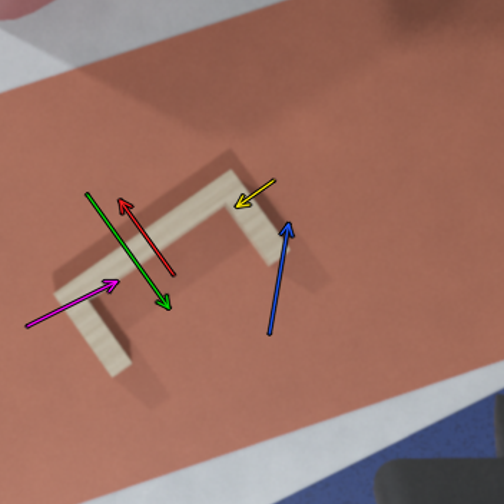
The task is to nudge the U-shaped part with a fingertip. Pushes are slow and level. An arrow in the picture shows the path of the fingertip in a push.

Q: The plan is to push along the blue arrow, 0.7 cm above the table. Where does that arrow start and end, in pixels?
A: From (269, 333) to (288, 223)

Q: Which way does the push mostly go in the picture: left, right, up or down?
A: up

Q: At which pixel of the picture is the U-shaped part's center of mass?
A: (161, 259)

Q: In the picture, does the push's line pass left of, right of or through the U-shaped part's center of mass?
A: Right of it

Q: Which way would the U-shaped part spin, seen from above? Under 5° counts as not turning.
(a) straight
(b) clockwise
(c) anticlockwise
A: c
